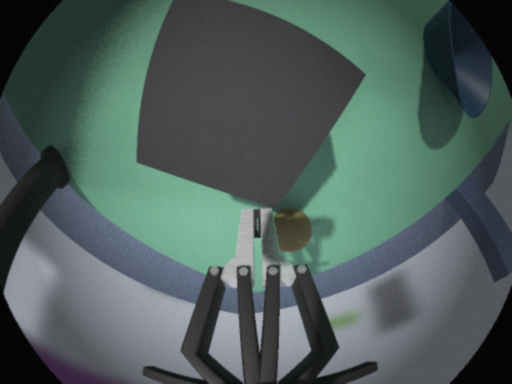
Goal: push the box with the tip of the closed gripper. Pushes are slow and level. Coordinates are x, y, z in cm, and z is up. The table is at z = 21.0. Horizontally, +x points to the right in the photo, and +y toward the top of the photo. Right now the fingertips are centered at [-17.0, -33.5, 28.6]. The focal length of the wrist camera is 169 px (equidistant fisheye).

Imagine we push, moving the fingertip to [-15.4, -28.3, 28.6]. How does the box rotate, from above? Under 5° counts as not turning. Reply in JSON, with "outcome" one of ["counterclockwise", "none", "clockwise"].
{"outcome": "counterclockwise"}

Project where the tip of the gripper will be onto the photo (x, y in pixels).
[287, 150]

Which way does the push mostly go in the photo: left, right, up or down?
up

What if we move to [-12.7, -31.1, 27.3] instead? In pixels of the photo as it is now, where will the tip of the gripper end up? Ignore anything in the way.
[316, 179]

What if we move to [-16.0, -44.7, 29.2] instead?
[264, 279]

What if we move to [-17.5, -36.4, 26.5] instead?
[251, 221]

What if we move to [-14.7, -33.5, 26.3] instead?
[284, 195]

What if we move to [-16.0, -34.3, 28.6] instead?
[269, 223]

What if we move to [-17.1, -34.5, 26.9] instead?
[255, 209]

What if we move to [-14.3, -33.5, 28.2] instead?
[292, 211]

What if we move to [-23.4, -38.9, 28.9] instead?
[192, 253]
